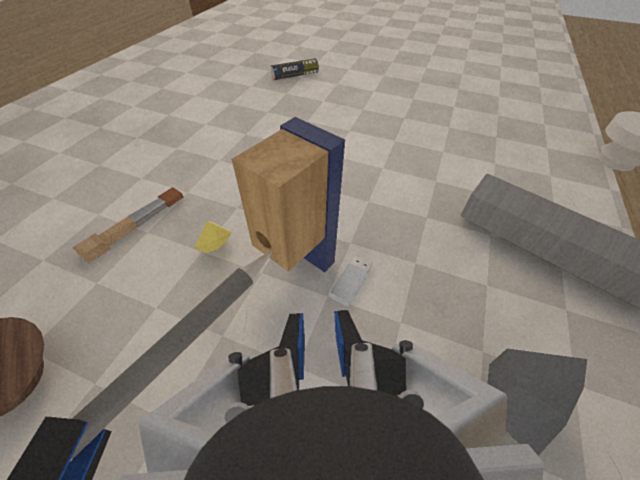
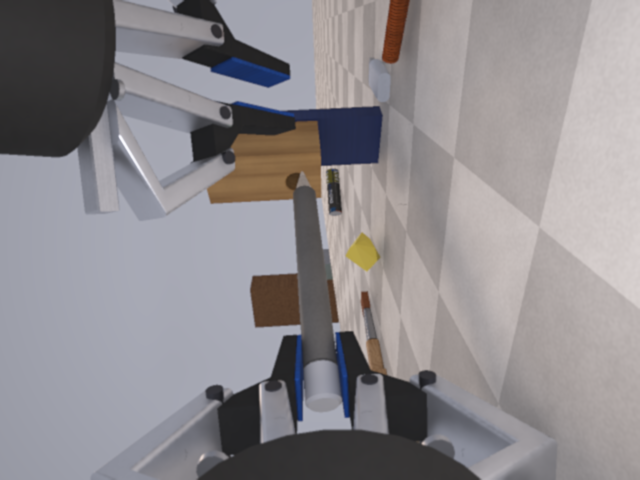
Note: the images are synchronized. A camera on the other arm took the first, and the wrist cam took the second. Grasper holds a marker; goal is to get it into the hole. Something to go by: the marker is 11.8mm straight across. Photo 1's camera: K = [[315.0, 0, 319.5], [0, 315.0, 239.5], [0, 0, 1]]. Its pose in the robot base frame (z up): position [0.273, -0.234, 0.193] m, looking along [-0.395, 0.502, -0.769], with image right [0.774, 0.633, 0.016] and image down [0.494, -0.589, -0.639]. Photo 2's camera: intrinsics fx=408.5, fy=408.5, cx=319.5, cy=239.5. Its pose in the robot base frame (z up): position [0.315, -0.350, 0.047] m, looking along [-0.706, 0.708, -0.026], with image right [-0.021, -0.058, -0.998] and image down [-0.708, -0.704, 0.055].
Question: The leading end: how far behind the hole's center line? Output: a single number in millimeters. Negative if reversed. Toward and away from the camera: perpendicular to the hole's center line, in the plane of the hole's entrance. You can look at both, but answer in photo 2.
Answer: -7

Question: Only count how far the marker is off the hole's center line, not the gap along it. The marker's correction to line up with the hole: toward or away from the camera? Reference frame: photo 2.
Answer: Away
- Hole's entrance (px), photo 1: (262,240)

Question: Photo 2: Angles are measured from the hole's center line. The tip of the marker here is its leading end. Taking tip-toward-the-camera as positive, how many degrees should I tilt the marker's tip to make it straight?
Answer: 1.9 degrees

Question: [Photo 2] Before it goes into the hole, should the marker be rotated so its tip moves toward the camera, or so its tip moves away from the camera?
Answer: It should be rotated so its tip moves toward the camera.
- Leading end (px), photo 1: (271,251)
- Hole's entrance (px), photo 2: (296,182)
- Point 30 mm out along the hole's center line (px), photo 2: (297,218)
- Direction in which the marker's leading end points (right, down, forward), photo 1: [0.61, -0.62, 0.49]

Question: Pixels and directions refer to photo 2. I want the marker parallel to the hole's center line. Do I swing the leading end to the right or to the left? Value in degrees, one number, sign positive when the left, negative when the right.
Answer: -1.5
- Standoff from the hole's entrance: 0 mm
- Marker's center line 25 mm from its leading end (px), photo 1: (240,281)
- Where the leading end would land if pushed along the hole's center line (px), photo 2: (302,171)
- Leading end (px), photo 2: (302,172)

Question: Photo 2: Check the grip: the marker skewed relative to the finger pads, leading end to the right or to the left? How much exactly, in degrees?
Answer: 1.6 degrees left
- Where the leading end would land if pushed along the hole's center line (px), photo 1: (272,250)
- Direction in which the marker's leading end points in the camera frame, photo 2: [-0.08, -0.68, 0.73]
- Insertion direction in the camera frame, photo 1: [0.63, -0.59, 0.50]

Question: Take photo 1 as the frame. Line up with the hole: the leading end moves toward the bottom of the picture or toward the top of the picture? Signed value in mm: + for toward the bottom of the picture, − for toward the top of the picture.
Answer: -8

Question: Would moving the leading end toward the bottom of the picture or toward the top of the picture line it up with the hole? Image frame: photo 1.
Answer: Up
